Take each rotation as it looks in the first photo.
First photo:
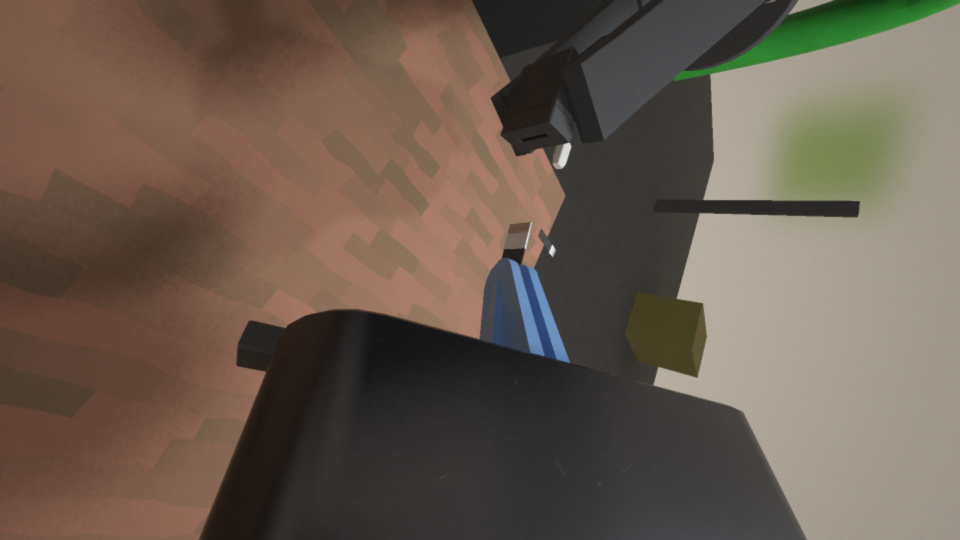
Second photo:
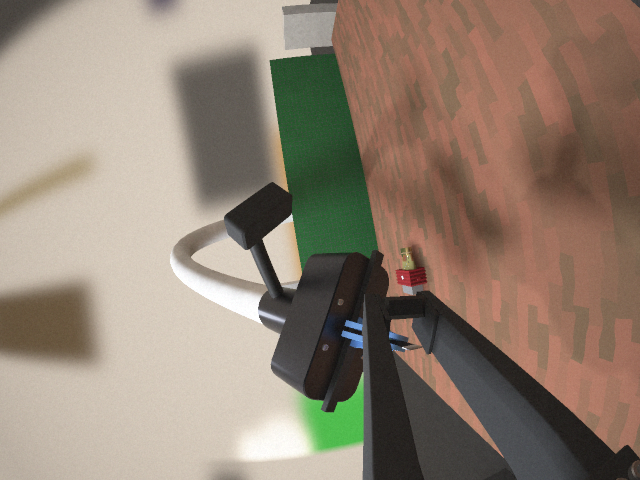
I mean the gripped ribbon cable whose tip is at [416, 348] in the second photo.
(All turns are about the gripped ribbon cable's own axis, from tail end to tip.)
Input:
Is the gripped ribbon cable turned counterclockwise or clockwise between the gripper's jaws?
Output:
Clockwise

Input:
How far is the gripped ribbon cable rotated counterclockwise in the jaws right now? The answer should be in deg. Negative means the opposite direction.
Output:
-24
